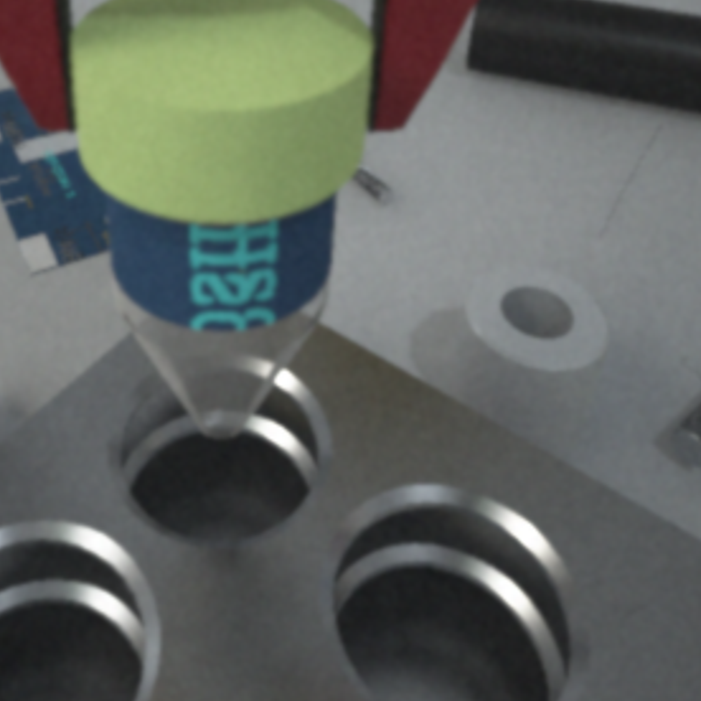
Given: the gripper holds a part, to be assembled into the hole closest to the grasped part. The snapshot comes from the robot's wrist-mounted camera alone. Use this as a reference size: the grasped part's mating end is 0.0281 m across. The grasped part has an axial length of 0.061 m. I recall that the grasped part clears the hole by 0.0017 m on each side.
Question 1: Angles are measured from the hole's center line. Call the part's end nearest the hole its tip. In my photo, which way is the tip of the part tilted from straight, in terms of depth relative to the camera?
Toward the camera

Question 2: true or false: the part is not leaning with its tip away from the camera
true

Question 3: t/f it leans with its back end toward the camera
false

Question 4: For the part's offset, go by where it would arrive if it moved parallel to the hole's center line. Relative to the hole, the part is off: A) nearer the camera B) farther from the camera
A

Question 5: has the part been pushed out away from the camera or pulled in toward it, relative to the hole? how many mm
pulled in toward the camera, 7.3 mm
